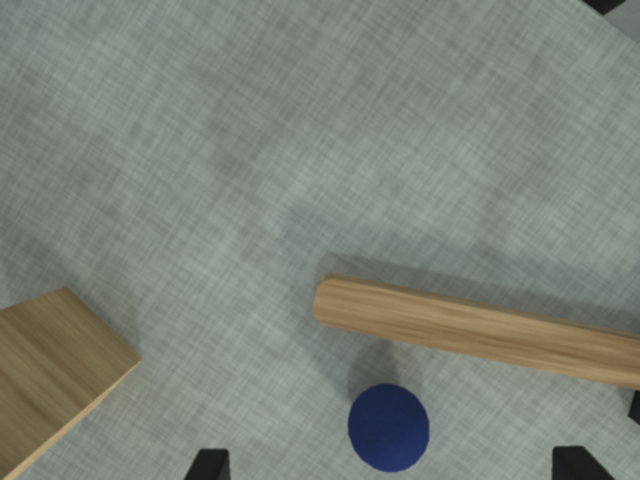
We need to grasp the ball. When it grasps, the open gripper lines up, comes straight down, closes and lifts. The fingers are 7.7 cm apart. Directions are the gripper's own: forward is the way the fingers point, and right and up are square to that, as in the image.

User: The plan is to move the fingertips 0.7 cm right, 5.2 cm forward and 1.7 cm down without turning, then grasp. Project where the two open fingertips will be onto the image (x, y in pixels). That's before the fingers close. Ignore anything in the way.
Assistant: (286, 423) and (499, 421)

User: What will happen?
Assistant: It's held firmly, and lifts cleanly.

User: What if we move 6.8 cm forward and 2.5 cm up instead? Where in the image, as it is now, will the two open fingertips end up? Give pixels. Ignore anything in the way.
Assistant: (269, 301) and (467, 297)

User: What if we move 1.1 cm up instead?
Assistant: (228, 430) and (551, 427)
